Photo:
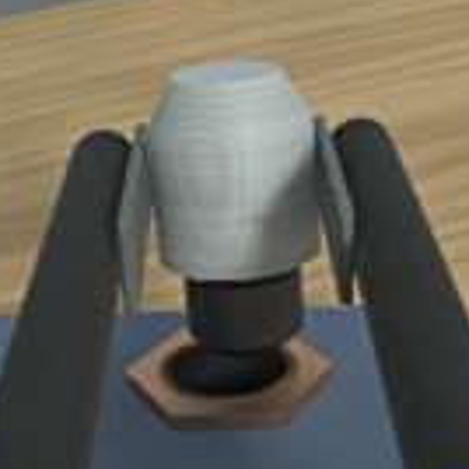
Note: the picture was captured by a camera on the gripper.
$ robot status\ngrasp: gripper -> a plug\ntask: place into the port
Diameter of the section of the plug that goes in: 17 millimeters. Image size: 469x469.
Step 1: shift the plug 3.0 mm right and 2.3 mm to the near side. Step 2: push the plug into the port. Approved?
Not yet. That move goes the wrong way. Swing the plug's rear end 2° right and 3° to the near side, pivoting on its tip. Move the plug 3.0 mm left and 2.3 mm to the near side. Then push it straight in.
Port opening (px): (228, 367)
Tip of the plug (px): (248, 340)
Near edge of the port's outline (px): (229, 397)
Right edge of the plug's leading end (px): (288, 337)
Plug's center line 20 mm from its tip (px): (236, 209)
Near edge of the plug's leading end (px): (249, 357)
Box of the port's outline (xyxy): [168, 340, 288, 397]
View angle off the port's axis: 62°
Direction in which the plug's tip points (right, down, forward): [0.10, 0.95, 0.30]
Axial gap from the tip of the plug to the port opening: 3.1 mm
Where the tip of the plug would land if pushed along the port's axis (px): (248, 359)
